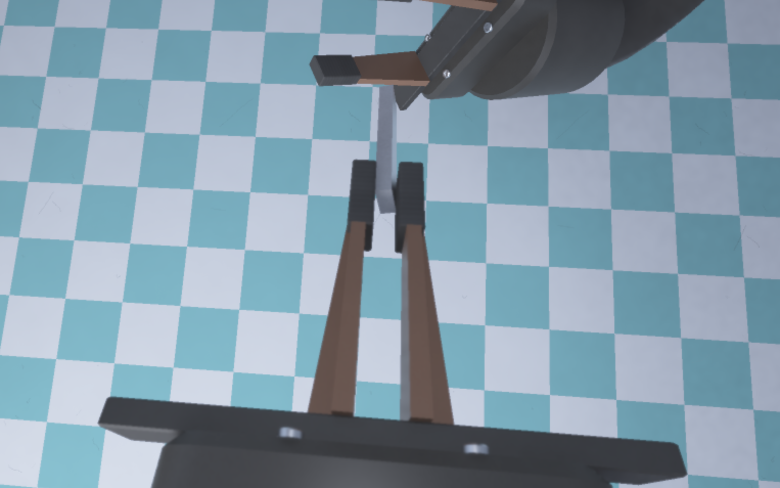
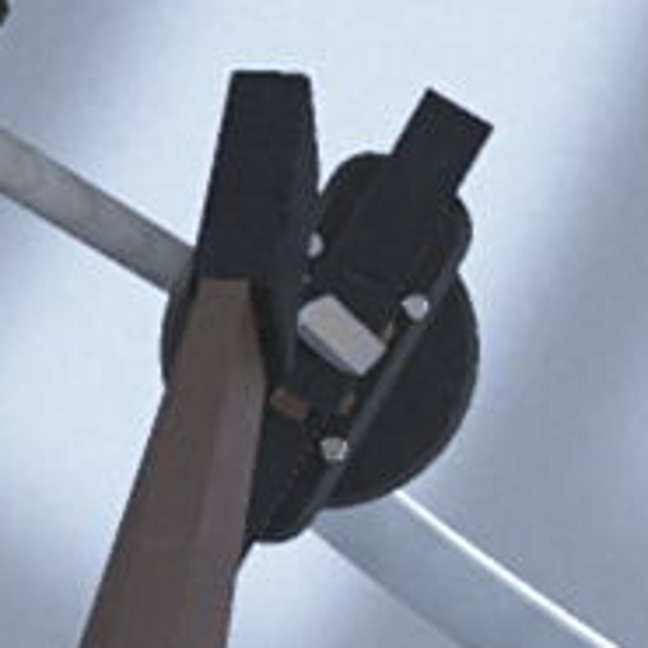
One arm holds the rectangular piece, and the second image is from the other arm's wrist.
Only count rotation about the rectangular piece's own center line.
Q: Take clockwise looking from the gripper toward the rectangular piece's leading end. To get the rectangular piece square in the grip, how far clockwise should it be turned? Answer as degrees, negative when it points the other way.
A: 13
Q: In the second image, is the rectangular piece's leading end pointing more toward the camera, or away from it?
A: Toward
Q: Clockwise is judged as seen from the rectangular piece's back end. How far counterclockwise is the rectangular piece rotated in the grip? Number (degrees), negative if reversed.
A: 13
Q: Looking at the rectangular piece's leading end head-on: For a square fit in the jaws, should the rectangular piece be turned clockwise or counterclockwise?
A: Counterclockwise
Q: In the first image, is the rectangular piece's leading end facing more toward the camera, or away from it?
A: Away
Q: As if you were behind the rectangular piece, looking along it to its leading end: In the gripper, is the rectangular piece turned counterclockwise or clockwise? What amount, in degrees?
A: Counterclockwise, 13°
